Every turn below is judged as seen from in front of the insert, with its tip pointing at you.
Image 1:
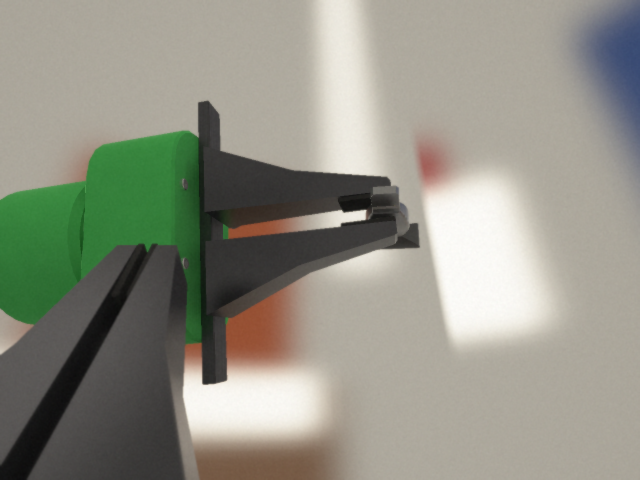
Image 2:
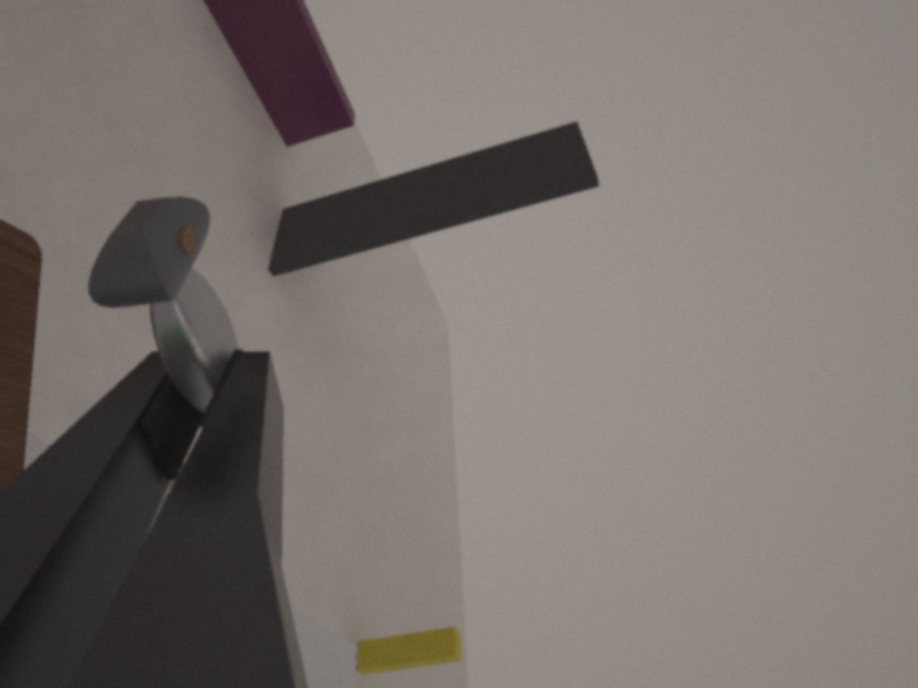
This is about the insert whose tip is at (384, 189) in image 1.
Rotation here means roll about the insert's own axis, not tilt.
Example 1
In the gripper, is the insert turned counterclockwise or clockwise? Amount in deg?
5 degrees clockwise
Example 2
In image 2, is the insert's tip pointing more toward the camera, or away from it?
Away
